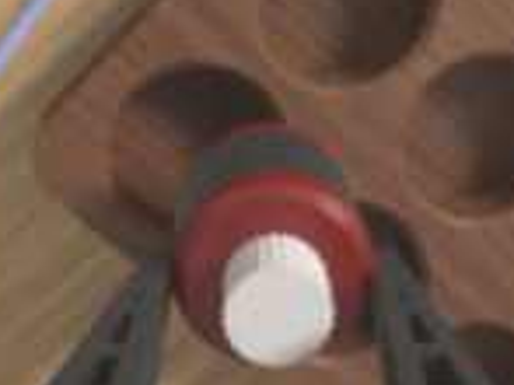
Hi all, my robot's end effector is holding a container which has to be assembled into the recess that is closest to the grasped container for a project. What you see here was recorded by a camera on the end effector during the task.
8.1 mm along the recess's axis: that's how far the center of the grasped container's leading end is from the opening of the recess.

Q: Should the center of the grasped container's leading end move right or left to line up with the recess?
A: left

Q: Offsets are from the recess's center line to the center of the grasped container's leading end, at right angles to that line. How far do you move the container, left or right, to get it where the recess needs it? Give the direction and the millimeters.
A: 10 mm left

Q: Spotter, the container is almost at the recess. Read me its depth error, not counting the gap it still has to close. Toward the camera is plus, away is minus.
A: -11 mm

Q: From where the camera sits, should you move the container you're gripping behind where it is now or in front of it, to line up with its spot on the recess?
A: In front

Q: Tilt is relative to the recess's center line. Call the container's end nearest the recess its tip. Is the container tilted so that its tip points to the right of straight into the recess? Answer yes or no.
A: yes

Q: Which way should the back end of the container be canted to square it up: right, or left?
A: It should be canted right.

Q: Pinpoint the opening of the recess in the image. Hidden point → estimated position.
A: [195, 155]

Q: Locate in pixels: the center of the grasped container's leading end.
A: [264, 200]

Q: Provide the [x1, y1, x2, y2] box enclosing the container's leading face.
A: [190, 130, 337, 268]

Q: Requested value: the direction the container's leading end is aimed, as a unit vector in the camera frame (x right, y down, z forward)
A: [-0.06, -0.30, 0.95]

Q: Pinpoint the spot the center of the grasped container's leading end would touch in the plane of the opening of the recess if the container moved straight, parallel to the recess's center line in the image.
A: [258, 187]
